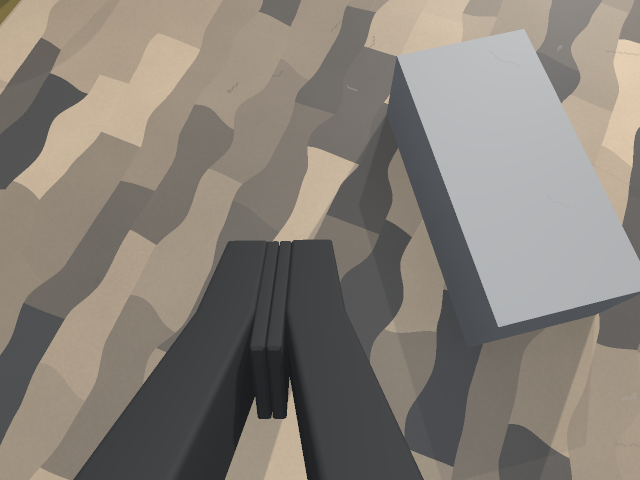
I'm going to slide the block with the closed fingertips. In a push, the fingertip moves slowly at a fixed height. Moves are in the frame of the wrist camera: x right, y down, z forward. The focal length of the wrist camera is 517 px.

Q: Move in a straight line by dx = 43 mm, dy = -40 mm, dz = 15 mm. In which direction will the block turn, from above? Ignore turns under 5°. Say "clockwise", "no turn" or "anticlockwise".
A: clockwise

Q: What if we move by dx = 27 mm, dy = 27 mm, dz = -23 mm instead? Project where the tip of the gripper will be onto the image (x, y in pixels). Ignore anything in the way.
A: [421, 427]

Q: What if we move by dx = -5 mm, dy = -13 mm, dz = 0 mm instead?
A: [260, 214]

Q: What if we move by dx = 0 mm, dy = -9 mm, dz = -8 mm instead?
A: [279, 230]

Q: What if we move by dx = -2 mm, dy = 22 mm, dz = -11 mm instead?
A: [270, 382]
